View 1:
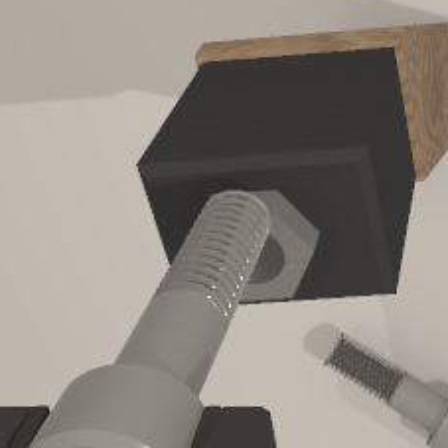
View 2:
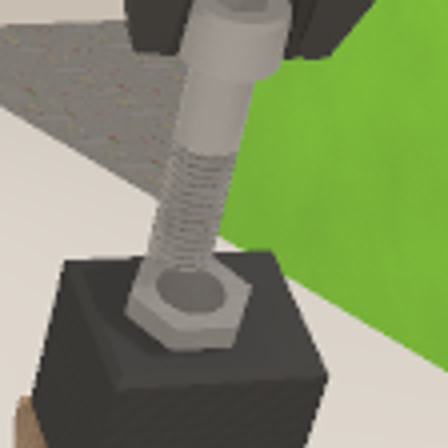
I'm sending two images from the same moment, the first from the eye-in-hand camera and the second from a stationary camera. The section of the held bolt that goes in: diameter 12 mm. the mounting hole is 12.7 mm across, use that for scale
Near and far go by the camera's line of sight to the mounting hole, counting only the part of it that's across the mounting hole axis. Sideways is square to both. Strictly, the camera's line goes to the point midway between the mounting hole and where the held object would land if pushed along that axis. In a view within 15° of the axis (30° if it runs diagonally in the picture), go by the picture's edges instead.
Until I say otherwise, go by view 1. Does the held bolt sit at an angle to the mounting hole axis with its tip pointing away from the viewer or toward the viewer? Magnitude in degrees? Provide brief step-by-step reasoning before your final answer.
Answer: Tip at (238, 218)
30 mm back along its center line: (172, 348)
If it were straight, that would be at (174, 363)
The difference has a component of 13.5 px toward the viewer
At about 5.26 px/mm, that's 13.5 / 5.26 = 2.6 mm
Its back end leans asin(2.6 / 30) = 5° that way, so its tip points away from the viewer
Final answer: 5 degrees away

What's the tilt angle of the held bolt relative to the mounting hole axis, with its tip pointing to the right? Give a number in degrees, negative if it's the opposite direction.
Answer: 2

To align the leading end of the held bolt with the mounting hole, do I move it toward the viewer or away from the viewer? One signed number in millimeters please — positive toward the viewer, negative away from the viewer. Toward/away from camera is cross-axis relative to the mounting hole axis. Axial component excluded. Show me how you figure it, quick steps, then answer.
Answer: View 1: tip at (238, 218), mounting hole at (248, 256)
View 2: tip at (179, 253), mounting hole at (191, 290)
Let g be the gap along the axis, d the offset away from view 1's camera, and s the offset to the right in view 1
s ≈ -4.1 mm
In view 1 it looks -5.2 mm out along the axis: 0.7 g + 0.71 d + 0.01 s = -5.2
In view 2 it looks 5.7 mm out along the axis: 0.76 g - 0.65 d - 0.02 s = 5.7
Solving: g = 0.6 mm, d = -7.9 mm
Final answer: -7.9
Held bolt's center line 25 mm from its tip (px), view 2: (207, 137)
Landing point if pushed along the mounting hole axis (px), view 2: (178, 256)
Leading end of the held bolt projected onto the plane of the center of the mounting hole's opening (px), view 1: (239, 215)
